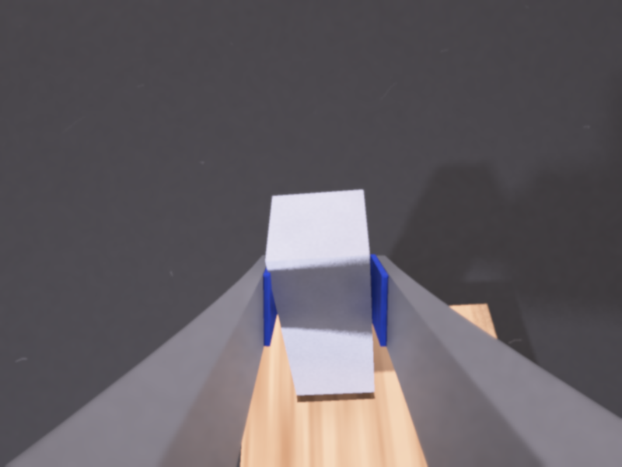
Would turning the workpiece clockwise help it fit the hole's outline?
No.
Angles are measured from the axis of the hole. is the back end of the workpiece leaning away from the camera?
yes
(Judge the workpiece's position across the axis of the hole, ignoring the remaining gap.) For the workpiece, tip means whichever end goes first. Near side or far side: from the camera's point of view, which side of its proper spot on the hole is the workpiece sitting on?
Near side
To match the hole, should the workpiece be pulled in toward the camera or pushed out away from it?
Pushed out
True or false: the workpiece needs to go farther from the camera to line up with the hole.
True
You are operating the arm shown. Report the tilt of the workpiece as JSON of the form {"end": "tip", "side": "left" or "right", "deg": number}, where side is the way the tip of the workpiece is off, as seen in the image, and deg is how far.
{"end": "tip", "side": "right", "deg": 3}
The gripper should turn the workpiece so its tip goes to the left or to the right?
So the tip goes to the left.
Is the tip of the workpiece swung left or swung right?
It's swung right.
